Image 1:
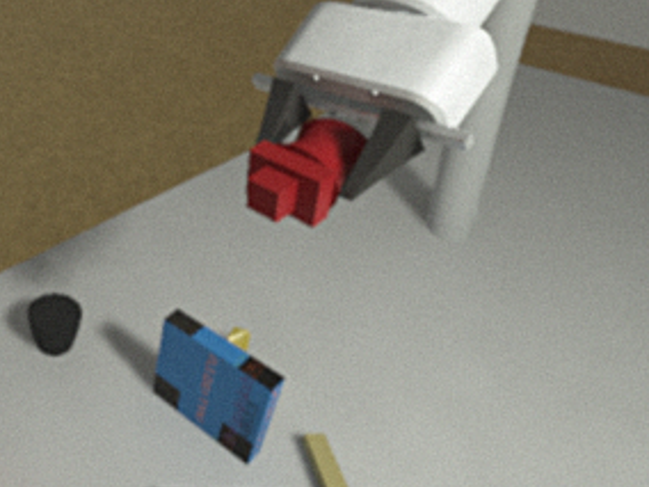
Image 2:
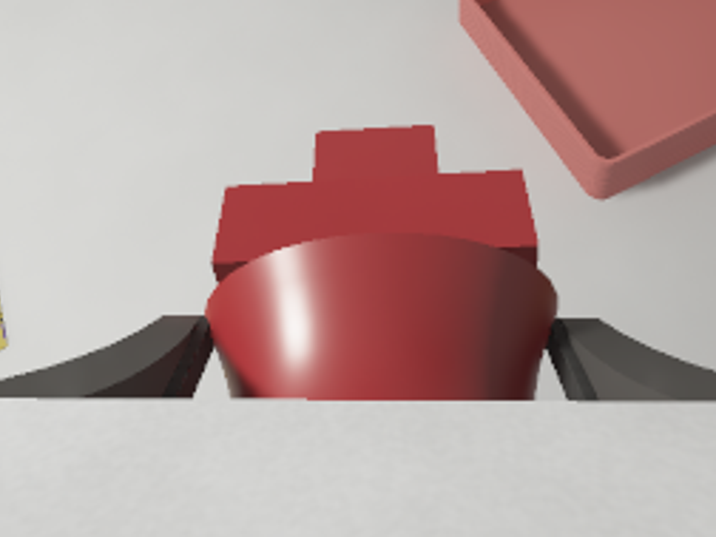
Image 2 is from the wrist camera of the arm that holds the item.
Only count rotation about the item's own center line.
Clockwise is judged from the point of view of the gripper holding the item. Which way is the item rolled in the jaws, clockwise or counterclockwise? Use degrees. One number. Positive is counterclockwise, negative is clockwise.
4

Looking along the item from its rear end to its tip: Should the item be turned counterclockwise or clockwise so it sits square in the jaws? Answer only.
clockwise

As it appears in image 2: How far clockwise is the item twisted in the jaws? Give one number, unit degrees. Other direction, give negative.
-4
